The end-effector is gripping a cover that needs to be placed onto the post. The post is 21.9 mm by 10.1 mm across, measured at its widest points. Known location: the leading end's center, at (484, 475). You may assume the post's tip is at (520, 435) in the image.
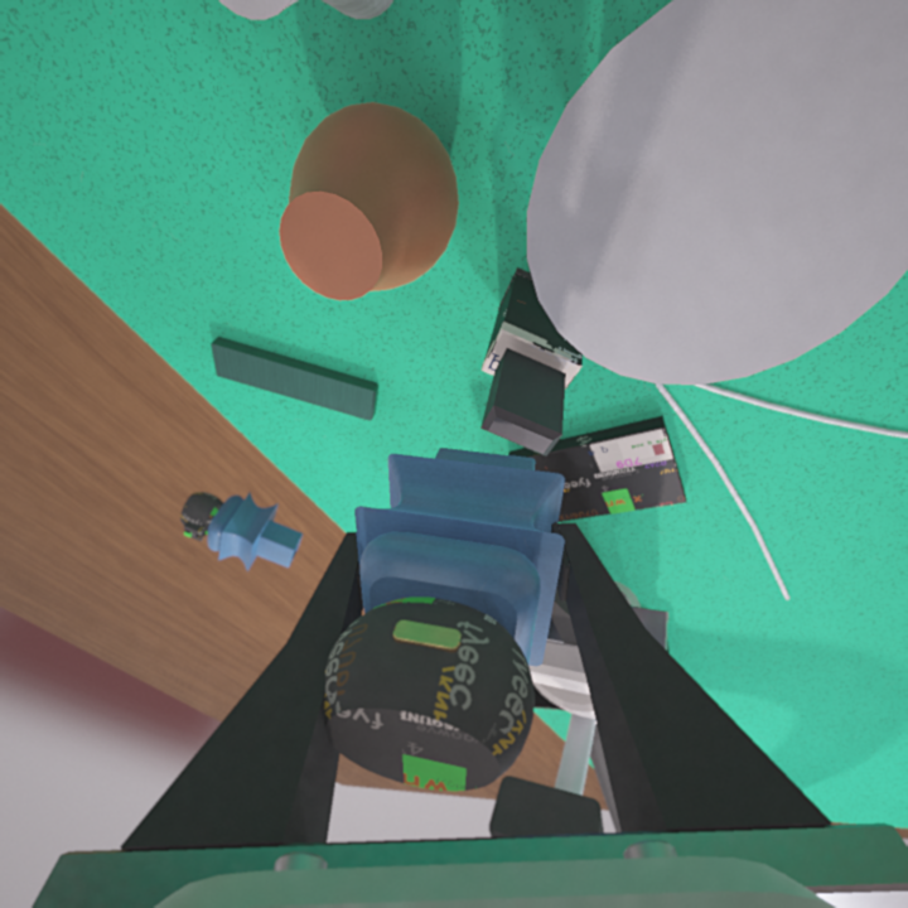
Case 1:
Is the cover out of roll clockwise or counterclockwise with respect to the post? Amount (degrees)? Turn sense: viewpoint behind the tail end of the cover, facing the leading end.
21° counterclockwise

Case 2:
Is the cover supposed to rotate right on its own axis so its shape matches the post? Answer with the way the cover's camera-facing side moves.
yes

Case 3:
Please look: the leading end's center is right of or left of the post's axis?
left

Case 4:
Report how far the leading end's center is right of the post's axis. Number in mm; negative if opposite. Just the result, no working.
-8

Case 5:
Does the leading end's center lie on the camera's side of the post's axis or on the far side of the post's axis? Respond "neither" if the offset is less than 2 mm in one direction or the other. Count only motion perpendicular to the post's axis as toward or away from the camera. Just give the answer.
far side

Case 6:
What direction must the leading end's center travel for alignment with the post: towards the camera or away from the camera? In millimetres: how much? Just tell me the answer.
6 mm towards

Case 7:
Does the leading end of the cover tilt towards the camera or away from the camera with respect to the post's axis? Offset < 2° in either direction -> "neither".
away

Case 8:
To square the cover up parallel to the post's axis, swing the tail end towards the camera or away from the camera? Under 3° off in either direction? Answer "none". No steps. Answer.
away

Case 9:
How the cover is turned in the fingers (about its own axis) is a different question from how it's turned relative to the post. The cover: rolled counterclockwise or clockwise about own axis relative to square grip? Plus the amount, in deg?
4° clockwise

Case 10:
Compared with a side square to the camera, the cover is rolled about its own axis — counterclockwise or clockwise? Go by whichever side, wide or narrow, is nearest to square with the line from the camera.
counterclockwise
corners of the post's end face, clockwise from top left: (496, 416), (552, 440), (542, 453), (488, 431)
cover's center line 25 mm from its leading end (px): (470, 529)
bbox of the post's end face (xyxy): [488, 416, 552, 453]
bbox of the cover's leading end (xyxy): [438, 446, 535, 503]
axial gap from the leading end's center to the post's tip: 12 mm
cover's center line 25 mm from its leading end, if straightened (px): (469, 546)
